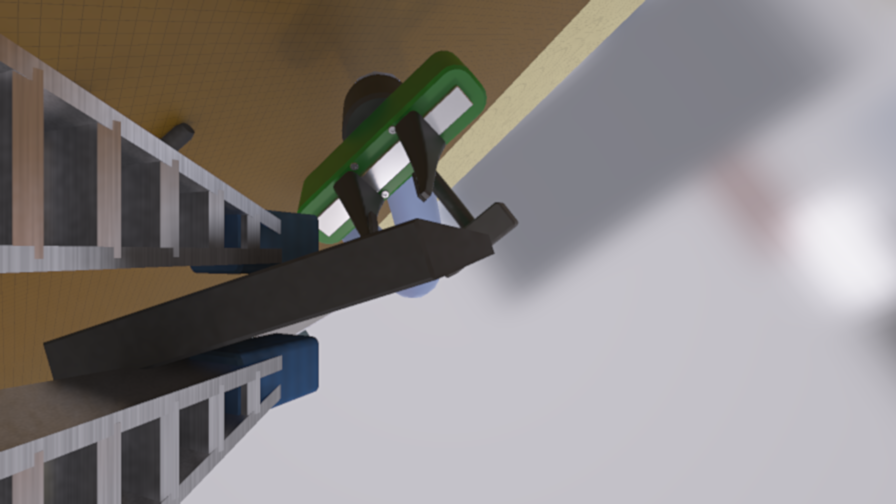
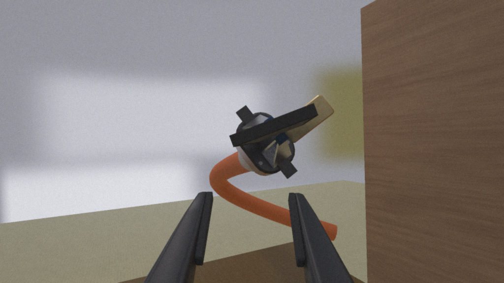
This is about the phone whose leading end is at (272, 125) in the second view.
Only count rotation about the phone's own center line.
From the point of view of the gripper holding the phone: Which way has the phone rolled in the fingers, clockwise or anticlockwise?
Anticlockwise
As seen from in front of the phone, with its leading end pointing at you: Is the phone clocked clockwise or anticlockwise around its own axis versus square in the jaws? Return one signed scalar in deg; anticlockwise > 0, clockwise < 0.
-17
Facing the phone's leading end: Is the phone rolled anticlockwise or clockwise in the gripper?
Clockwise
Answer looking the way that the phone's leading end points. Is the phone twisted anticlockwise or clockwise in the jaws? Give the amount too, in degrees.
17° anticlockwise
